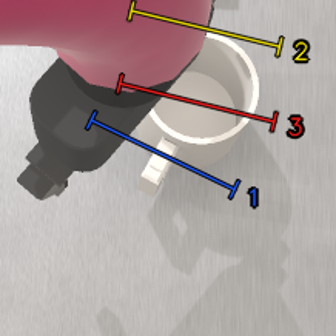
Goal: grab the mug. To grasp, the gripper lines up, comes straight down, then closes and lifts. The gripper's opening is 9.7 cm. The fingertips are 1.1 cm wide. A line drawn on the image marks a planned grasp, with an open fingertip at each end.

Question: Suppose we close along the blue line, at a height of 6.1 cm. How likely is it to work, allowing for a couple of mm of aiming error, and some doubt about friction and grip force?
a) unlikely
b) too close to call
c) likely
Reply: c
